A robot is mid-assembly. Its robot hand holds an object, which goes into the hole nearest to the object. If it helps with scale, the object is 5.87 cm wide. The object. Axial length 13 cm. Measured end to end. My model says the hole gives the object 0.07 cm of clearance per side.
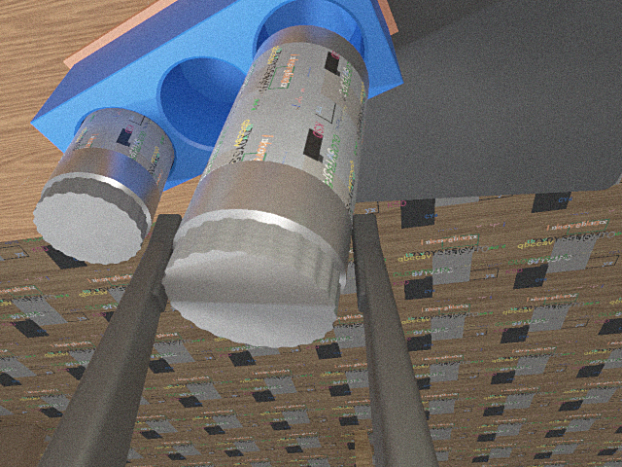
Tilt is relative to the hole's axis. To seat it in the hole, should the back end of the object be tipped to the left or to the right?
right
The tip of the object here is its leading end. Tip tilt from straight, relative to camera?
3° toward the camera.
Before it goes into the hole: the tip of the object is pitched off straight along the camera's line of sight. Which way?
Toward the lens
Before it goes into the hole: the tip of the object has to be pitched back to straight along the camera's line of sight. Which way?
Away from the lens
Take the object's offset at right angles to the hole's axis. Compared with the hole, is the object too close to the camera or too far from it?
Too close
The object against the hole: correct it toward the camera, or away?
away
